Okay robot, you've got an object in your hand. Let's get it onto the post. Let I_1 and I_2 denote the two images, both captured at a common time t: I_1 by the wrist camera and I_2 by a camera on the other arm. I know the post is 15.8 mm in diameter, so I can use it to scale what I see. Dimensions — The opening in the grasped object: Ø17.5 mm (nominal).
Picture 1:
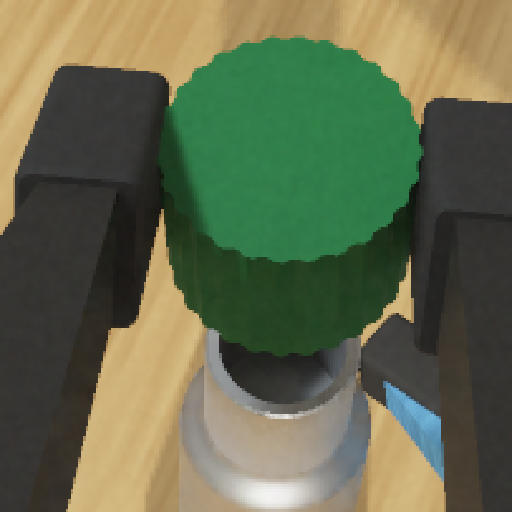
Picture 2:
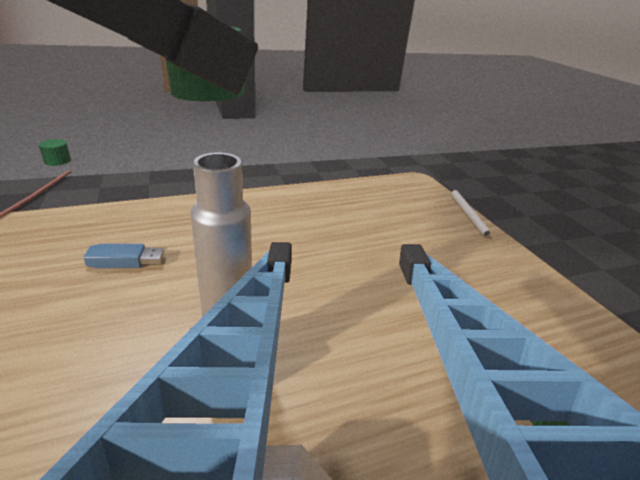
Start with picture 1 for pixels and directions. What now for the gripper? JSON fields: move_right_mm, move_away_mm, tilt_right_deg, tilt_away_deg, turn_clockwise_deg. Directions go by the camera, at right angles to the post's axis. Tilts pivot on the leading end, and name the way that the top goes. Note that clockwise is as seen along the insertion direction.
{"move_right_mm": 0.4, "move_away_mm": 1.3, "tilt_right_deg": 3, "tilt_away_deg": 1, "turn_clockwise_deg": 0}

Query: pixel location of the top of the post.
[283, 343]

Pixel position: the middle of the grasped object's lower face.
[289, 244]

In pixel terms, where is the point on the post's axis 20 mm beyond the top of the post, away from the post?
[293, 245]

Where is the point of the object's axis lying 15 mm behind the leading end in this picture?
[289, 157]

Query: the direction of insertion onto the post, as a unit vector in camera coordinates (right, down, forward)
[-0.09, 0.60, 0.79]

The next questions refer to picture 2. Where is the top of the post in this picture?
[217, 161]

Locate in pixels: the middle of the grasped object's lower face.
[208, 92]

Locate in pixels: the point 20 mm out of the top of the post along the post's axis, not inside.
[213, 100]

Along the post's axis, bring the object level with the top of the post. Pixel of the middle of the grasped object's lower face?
[213, 161]

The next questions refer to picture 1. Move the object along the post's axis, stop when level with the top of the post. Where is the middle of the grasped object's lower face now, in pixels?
[278, 354]

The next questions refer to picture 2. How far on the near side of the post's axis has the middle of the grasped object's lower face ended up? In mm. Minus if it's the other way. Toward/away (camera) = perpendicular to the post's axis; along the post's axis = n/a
0.2
